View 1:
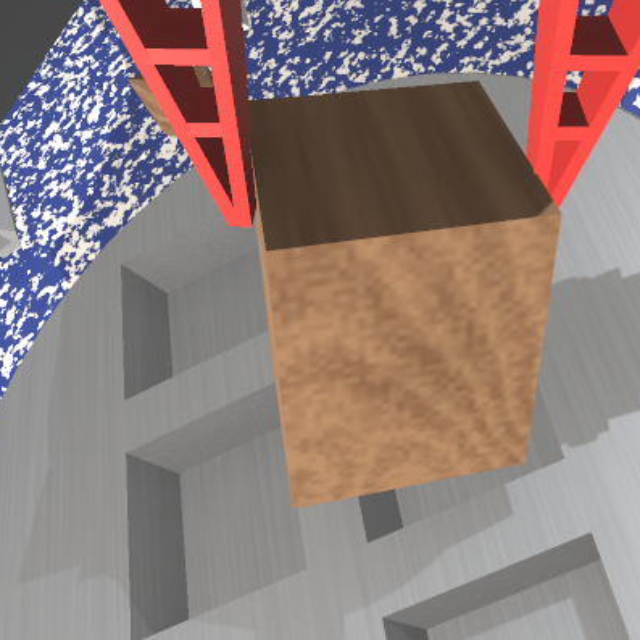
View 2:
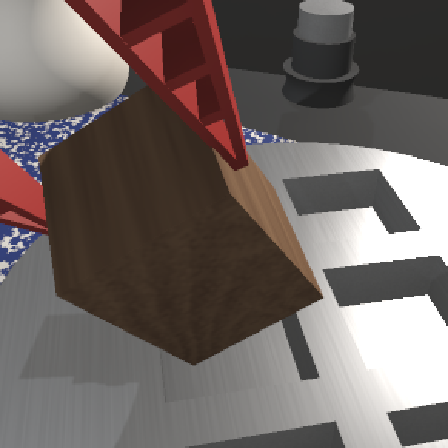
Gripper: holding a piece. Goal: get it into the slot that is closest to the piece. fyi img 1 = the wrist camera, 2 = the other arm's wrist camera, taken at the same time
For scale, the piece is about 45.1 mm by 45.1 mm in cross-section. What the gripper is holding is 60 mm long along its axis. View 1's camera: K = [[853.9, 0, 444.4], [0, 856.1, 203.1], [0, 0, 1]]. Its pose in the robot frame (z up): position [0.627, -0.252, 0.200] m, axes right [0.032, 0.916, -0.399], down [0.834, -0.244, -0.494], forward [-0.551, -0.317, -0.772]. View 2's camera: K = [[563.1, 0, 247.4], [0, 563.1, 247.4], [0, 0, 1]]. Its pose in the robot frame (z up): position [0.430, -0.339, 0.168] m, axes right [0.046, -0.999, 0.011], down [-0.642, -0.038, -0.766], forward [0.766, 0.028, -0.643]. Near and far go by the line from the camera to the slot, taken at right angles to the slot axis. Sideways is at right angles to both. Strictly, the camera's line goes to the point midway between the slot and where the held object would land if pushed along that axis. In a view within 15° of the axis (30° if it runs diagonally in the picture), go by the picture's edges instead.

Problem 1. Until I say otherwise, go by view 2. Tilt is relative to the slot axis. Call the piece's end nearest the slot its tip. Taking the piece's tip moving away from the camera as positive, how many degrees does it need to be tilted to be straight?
-22°
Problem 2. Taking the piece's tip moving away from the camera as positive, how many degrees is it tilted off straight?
22°
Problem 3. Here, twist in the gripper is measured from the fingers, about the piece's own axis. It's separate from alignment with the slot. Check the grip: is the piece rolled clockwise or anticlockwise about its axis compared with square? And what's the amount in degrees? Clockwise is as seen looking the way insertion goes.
Anticlockwise, 12°
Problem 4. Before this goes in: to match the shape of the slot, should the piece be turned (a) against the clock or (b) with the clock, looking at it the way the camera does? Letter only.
b
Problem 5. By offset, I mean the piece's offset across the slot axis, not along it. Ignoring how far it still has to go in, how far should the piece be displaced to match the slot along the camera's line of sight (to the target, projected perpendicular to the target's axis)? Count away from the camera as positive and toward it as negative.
-6 mm
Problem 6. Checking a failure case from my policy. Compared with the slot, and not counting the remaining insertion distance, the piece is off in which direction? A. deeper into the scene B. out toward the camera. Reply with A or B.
A
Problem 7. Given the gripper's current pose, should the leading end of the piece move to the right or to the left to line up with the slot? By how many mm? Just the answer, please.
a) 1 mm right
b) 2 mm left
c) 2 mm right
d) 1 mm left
b
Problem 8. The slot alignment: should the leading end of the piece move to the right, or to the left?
Left
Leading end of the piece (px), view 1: [388, 396]
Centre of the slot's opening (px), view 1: [436, 402]
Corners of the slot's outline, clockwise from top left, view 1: [330, 355], [498, 275], [564, 458], [367, 543]
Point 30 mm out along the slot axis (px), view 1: [376, 356]
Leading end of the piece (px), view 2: [235, 272]
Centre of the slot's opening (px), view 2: [230, 331]
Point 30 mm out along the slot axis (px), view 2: [229, 265]
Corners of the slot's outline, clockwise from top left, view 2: [153, 291], [282, 274], [319, 377], [165, 402]
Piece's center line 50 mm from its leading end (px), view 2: [146, 194]
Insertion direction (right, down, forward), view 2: [-0.01, 0.77, 0.64]
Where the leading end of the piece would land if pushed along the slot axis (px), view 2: [235, 319]
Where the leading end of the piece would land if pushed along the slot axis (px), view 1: [431, 427]
